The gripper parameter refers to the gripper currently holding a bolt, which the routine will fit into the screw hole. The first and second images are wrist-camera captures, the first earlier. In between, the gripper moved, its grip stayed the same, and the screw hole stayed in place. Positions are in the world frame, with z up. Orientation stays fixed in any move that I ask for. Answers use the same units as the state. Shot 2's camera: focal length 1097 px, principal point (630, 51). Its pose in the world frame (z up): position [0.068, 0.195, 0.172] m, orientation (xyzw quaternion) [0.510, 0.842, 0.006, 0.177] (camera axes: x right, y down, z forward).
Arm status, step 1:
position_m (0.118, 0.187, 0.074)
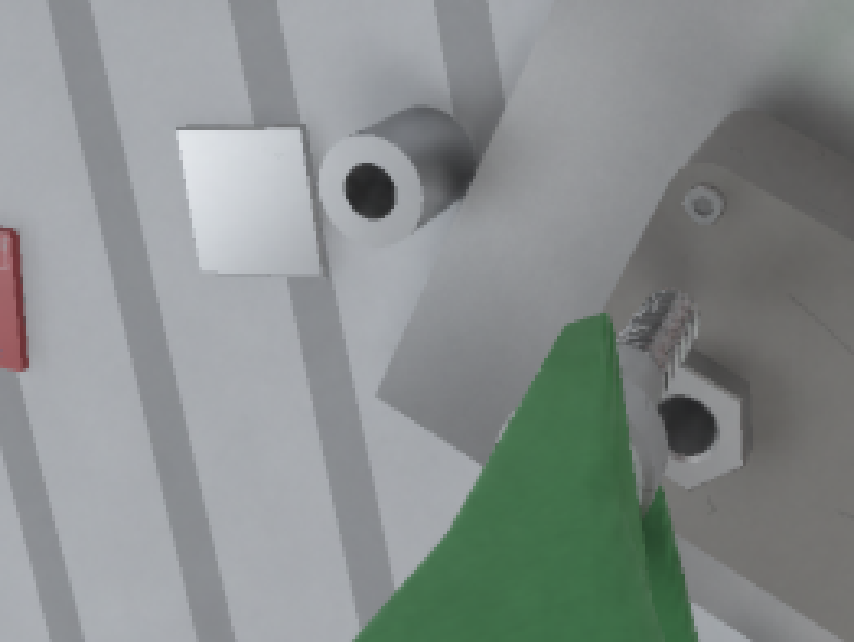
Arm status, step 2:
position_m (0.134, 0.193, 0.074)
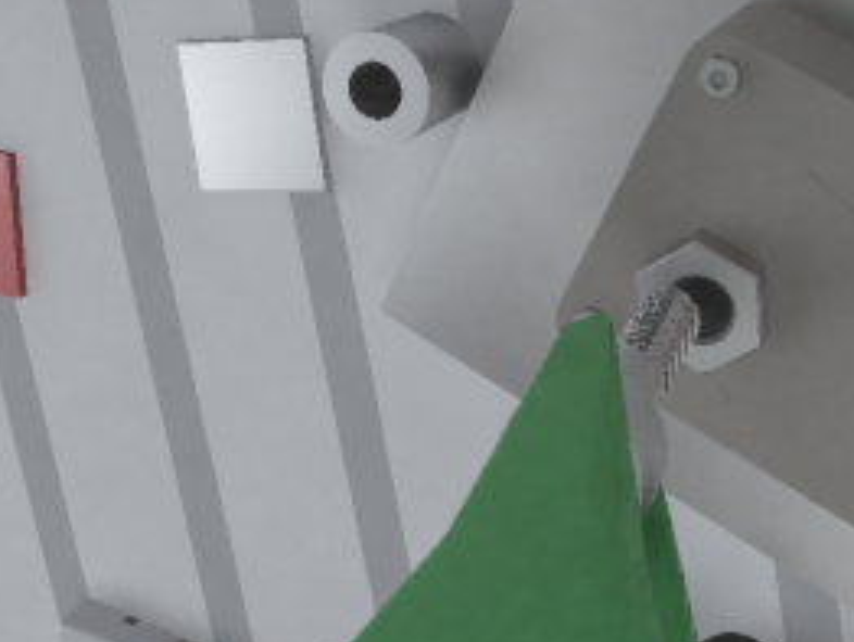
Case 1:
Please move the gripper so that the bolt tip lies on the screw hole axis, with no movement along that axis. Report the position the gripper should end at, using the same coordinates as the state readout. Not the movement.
(0.132, 0.196, 0.074)
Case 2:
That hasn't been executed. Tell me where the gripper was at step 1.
(0.118, 0.187, 0.074)
